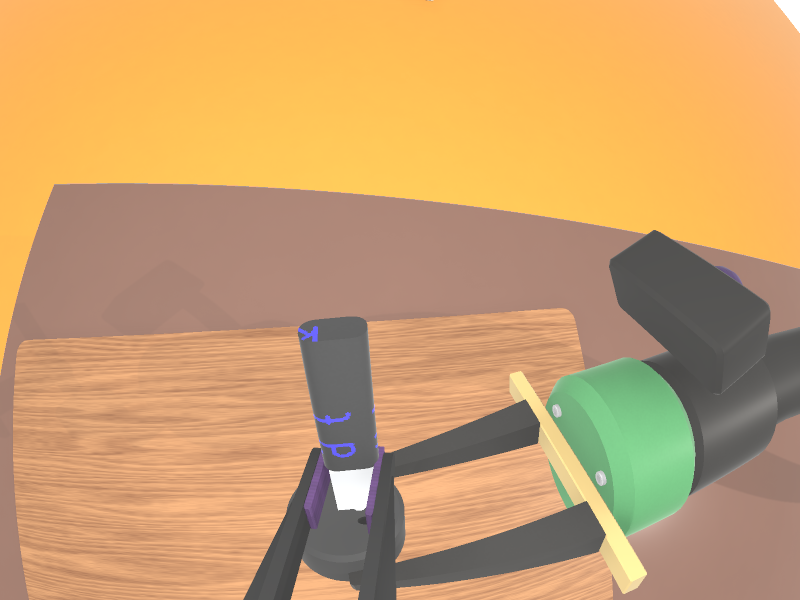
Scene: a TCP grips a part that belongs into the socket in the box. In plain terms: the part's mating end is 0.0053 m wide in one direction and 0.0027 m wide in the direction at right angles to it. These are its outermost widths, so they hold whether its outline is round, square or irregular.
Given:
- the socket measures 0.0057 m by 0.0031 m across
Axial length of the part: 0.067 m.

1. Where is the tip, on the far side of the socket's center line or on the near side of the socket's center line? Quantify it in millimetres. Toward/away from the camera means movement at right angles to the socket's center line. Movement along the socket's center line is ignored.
2 mm to the far side
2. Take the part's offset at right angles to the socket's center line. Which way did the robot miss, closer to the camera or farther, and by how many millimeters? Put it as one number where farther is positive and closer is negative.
+2 mm
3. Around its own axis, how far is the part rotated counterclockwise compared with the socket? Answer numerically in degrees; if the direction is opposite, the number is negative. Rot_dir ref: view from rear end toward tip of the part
3
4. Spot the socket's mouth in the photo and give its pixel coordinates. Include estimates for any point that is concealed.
(366, 520)
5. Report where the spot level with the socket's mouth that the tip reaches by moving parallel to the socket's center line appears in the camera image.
(361, 516)
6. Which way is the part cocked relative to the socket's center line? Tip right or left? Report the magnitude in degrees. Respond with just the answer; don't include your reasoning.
0°
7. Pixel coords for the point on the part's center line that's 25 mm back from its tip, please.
(351, 457)
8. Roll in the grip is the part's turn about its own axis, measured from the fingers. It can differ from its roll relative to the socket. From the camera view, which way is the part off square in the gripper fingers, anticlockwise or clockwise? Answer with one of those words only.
anticlockwise
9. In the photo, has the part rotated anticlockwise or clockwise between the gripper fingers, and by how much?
It has rotated 13° anticlockwise between the fingers.
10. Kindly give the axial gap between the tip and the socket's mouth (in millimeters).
5
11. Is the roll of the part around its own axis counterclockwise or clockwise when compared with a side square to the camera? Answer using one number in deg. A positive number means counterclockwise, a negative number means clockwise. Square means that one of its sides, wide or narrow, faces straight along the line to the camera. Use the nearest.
-3
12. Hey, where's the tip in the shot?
(359, 508)
